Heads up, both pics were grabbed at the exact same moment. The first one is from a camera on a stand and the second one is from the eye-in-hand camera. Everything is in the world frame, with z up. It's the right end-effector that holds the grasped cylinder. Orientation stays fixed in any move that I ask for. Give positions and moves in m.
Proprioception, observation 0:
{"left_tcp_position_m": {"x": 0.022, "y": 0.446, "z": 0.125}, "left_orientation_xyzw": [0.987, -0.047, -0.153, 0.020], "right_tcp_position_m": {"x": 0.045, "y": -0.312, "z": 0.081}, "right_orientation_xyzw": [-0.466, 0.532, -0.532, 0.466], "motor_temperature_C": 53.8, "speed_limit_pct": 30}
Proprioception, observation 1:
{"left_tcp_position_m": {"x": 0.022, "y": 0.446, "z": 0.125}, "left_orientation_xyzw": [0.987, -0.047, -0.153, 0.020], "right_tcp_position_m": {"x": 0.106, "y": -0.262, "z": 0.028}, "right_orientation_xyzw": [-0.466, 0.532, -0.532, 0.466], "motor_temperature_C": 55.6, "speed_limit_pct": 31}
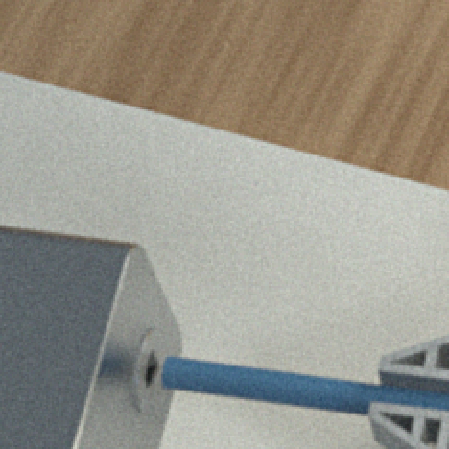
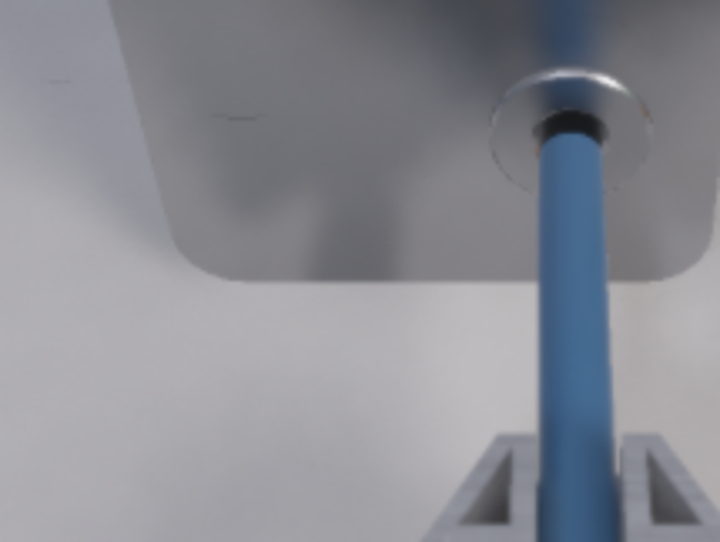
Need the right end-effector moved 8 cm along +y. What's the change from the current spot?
{"x": 0.000, "y": 0.080, "z": 0.000}
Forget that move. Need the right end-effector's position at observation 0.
{"x": 0.045, "y": -0.312, "z": 0.081}
